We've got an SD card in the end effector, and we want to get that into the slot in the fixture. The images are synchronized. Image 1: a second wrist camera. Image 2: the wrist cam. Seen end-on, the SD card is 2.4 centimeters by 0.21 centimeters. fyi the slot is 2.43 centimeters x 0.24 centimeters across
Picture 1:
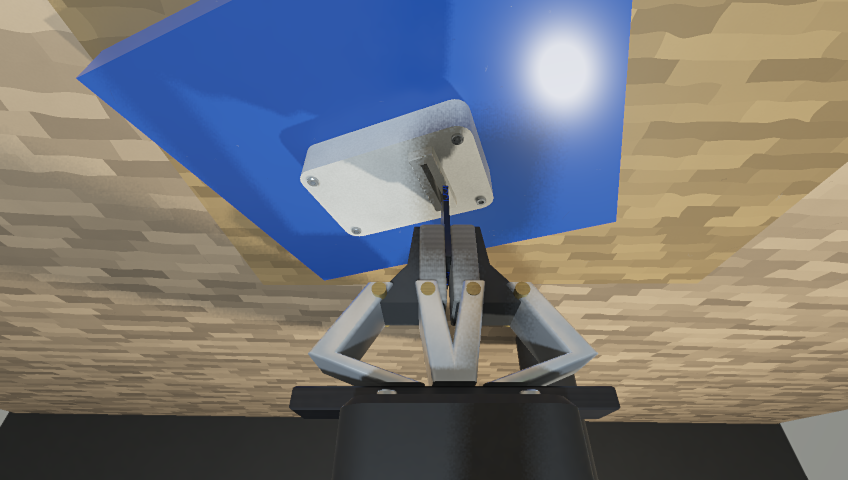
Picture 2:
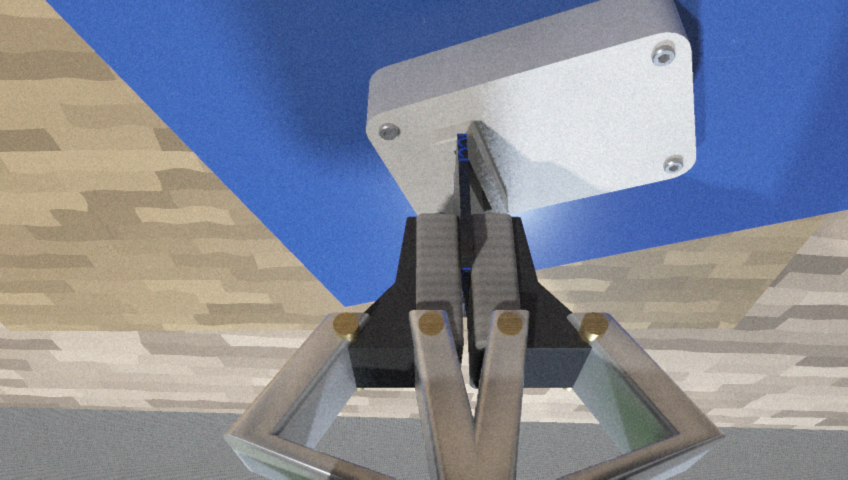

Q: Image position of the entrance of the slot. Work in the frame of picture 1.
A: x=434, y=185
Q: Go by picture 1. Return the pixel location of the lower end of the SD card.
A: x=444, y=205
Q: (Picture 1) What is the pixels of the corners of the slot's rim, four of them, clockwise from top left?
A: x=420, y=165, x=426, y=163, x=446, y=204, x=441, y=205
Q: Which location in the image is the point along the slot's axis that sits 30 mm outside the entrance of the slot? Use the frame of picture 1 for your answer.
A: x=435, y=249
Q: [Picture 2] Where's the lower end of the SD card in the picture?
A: x=459, y=169
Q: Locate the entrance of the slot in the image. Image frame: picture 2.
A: x=474, y=181
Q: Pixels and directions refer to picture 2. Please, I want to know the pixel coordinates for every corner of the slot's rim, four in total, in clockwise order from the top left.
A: x=453, y=150, x=463, y=148, x=492, y=209, x=483, y=211
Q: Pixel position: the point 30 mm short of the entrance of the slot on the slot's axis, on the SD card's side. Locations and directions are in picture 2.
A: x=480, y=287
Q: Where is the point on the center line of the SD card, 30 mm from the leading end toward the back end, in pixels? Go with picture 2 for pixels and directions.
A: x=464, y=281
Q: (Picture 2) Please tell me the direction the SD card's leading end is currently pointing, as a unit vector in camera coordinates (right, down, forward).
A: [0.00, -0.82, 0.58]
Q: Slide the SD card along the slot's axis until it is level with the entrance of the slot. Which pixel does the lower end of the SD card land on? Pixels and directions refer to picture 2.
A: x=459, y=159
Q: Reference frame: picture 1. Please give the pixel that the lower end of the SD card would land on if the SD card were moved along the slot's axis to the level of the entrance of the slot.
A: x=443, y=199
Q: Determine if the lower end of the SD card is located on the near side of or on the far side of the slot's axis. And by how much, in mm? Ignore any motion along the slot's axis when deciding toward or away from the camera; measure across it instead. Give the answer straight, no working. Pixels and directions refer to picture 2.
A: Near side, 8.5 mm
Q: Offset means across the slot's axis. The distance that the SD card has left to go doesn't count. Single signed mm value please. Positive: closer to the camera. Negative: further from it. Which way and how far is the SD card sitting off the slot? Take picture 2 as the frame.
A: 8.5
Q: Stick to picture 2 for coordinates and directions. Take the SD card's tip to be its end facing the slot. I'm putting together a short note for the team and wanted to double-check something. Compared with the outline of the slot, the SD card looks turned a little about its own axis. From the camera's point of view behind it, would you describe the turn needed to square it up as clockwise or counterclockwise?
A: Counterclockwise
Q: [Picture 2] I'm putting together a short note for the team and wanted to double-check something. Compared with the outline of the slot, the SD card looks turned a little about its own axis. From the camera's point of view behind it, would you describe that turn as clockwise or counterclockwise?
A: Clockwise
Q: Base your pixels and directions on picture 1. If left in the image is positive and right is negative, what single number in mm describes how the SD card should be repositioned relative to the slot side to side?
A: +3.6 mm
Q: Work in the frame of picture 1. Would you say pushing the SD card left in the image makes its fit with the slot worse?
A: No
